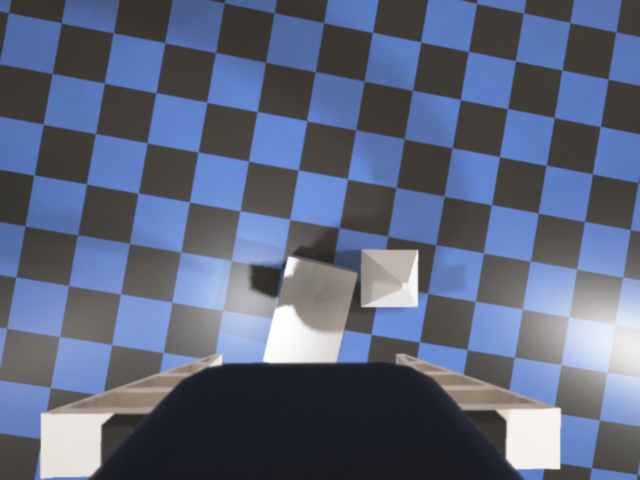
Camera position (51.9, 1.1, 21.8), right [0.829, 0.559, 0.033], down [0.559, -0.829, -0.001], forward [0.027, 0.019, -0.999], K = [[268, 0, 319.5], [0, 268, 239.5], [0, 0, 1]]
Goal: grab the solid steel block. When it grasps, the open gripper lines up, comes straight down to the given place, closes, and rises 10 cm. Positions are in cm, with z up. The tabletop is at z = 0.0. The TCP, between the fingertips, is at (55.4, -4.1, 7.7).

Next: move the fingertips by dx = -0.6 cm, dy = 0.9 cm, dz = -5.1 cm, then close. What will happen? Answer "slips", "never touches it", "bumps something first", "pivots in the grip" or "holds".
holds
